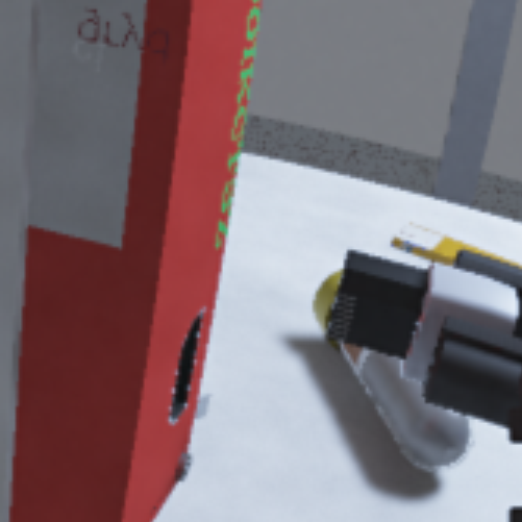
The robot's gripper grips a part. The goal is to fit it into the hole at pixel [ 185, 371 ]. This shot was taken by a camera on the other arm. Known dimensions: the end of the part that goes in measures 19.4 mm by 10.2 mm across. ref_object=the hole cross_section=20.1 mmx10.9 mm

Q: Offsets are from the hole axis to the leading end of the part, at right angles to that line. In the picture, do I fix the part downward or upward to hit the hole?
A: Fix it downward in the picture.
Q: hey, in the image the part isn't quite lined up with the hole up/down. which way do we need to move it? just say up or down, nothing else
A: down
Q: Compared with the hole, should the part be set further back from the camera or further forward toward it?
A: Further forward
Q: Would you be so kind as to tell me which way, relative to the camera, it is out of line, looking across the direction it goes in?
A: Away from the camera
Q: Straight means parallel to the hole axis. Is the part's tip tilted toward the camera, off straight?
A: Yes.
